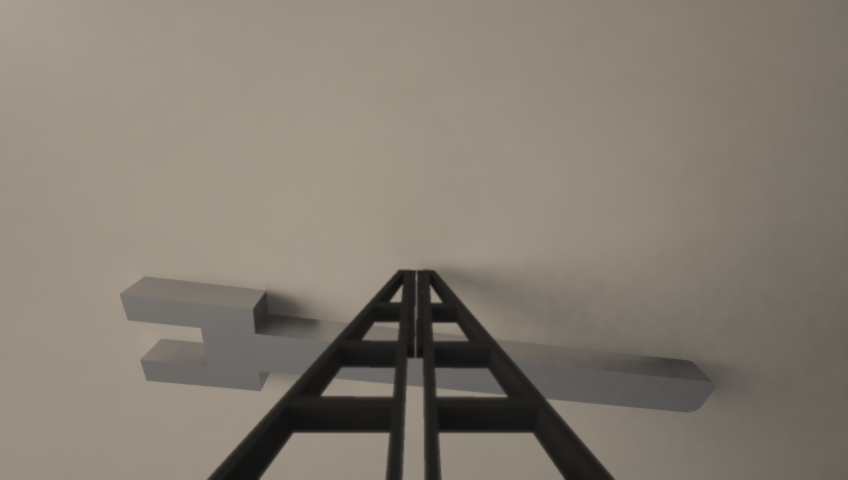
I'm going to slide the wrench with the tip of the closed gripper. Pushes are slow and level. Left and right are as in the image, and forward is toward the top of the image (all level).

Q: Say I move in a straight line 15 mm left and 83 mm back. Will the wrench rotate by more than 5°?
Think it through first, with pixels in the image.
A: The push goes from (416, 275) to (384, 432).
In the image, it goes mostly down.
The center of mass is at (414, 358).
The push's line passes left of the center of mass.
Pushing down, left of the center of mass, turns it counterclockwise.
Answer: Yes.

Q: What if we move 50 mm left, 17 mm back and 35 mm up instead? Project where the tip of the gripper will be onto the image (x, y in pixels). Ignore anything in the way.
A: (225, 403)

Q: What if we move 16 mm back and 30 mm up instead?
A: (416, 382)

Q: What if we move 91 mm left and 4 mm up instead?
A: (131, 283)

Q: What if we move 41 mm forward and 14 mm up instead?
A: (414, 162)
